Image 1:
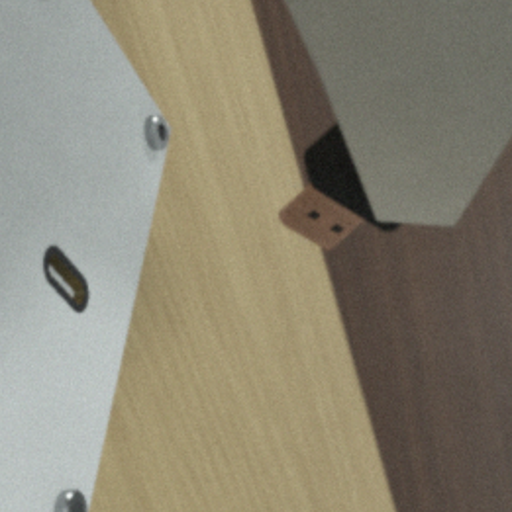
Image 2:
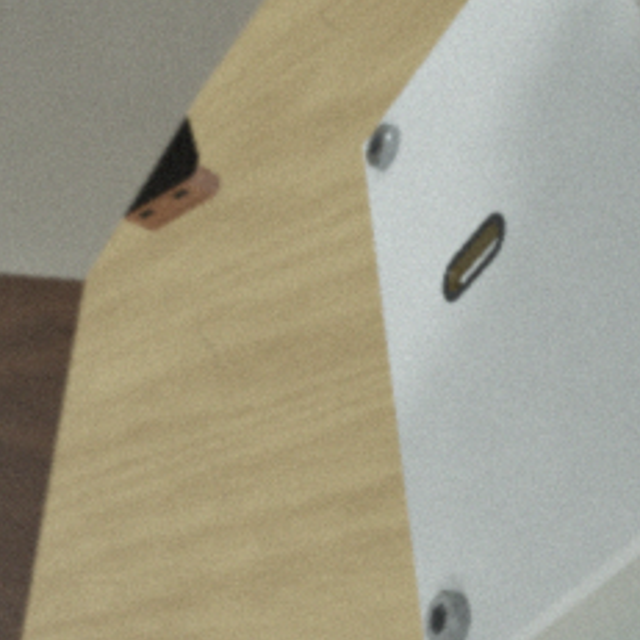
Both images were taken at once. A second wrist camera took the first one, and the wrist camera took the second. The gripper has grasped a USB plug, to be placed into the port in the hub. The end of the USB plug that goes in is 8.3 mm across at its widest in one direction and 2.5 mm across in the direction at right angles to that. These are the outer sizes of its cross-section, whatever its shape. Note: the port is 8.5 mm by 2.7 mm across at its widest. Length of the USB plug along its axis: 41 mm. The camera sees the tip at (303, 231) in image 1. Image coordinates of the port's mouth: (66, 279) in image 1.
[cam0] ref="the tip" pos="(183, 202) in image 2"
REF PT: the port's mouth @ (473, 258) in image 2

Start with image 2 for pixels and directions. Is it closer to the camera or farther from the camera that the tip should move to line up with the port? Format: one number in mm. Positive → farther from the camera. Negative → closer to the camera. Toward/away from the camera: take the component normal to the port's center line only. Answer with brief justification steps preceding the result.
Image 2: tip at (183, 202), port at (473, 258)
Image 1: tip at (303, 231), port at (66, 279)
Let g be the gap along the axis, d the offset away from image 2's camera, and s the offset downward in image 2
s ≈ 2.3 mm
In image 2 it looks 24.3 mm out along the axis: 0.89 g + 0.46 d = 24.3
In image 1 it looks -2.6 mm across the axis (down is positive): 0.99 d - 0.16 s = -2.6
Solving: g = 28.5 mm, d = -2.3 mm
Answer: +2.3
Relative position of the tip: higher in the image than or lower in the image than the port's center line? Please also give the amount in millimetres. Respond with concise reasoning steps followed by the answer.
Tip at (183, 202), port at (473, 258)
Gap along the axis ≈ 28.6 mm
Pushed straight in, it lands at (477, 285)
Its miss has a component of 25.1 px down in the image
Scale that way ≈ 11.1 px/mm
Offset = 25.1 / 11.1 = 2.3 mm
Answer: lower, 2.3 mm
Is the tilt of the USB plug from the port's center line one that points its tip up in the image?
no
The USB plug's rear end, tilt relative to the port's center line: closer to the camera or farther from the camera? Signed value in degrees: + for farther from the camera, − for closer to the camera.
-33
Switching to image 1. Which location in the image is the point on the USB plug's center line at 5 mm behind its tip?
(334, 205)
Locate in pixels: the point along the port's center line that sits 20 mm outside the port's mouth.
(228, 262)
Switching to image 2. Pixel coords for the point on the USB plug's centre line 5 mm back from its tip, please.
(148, 185)
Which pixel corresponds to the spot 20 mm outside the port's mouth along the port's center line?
(273, 201)
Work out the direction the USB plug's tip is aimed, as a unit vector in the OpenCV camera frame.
[0.64, 0.27, 0.72]
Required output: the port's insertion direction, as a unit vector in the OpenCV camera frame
[0.94, 0.25, 0.23]
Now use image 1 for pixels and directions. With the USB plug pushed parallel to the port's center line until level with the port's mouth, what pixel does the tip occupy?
(72, 256)
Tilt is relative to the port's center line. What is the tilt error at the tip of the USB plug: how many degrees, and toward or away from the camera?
13° away from the camera
